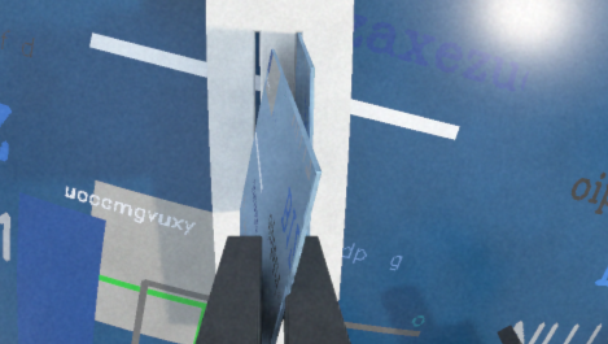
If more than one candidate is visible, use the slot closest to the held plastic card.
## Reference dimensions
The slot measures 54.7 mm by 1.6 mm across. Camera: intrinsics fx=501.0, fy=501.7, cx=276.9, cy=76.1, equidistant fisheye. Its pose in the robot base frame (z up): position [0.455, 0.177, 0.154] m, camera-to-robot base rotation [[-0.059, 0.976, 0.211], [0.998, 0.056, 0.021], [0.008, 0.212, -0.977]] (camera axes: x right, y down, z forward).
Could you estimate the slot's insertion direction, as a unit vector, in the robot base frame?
[0.00, 0.00, -1.00]
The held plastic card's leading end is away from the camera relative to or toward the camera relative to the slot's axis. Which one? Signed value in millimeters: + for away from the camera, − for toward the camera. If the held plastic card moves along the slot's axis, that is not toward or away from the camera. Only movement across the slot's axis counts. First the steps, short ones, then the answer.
Leading end at [255, 134], slot at [257, 121]
Gap along the axis ≈ 0.5 mm
Pushed straight in, it lands at [255, 133]
Its miss has a component of 12.2 px away from the camera
Scale that way ≈ 3.1 px/mm
Offset = 12.2 / 3.1 = 3.9 mm
=> 3.9
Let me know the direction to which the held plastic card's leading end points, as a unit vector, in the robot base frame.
[-0.02, -0.07, -1.00]
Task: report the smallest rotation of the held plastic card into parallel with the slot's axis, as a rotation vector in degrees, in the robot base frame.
[4, -1, 0]
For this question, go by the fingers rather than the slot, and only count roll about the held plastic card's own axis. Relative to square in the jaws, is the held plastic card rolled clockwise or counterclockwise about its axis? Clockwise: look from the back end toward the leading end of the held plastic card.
clockwise
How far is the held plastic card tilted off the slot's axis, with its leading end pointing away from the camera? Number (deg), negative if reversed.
-1
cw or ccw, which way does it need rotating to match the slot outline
ccw
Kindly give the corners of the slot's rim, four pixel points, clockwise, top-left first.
[254, 34], [260, 34], [261, 200], [255, 200]
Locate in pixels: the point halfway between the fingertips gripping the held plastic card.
[272, 269]
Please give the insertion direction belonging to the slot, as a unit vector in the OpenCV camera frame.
[-0.01, -0.21, 0.98]
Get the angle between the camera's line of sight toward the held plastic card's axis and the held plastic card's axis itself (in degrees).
20°
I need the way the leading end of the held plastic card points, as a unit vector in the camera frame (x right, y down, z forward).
[-0.08, -0.24, 0.97]
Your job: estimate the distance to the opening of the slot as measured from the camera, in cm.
15.3 cm
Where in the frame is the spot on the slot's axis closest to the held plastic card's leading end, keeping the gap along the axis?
[257, 122]
